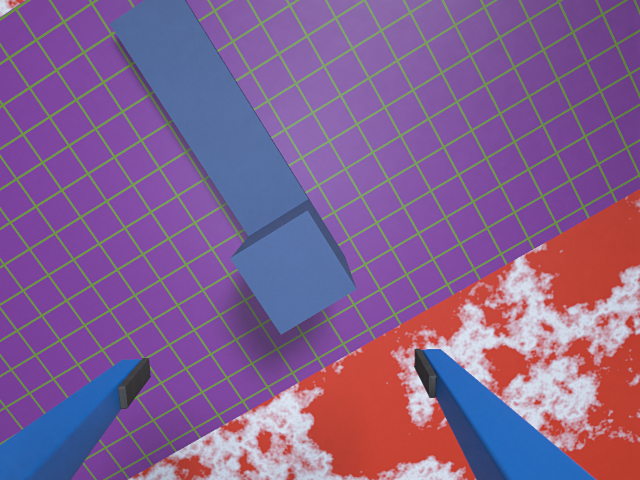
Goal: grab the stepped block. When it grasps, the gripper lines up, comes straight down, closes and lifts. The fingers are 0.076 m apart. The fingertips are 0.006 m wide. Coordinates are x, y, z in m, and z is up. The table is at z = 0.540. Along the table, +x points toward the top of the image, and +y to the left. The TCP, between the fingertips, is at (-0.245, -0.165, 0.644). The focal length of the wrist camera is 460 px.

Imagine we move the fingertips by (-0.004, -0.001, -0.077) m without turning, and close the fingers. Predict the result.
It slips out as the fingers close.

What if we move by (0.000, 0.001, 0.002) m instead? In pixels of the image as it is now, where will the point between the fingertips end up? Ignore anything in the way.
(278, 365)

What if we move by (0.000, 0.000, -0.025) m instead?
(287, 330)

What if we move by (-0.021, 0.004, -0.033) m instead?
(278, 377)

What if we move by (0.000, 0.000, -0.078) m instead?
(293, 288)

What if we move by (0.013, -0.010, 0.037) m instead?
(317, 380)

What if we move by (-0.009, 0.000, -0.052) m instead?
(290, 326)

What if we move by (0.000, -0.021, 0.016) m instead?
(360, 388)

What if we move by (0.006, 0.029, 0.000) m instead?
(182, 343)
